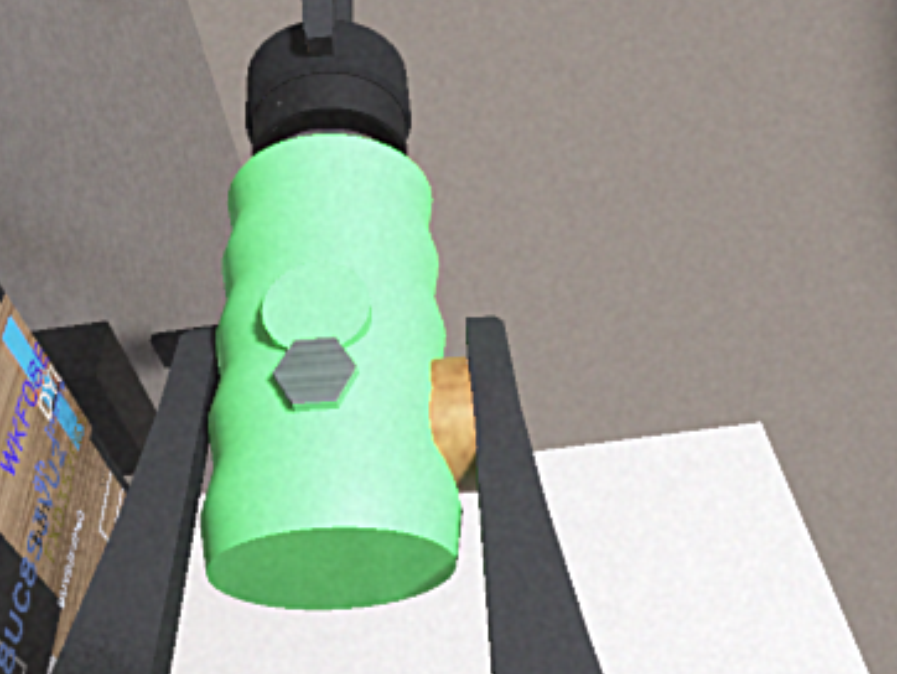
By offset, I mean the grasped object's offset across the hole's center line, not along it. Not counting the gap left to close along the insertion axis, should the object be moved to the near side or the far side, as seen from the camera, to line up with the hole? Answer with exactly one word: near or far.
far

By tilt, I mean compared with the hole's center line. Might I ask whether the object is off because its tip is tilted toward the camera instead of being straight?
No

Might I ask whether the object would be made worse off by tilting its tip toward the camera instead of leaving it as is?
No

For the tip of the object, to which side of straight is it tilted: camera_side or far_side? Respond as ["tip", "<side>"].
["tip", "far_side"]
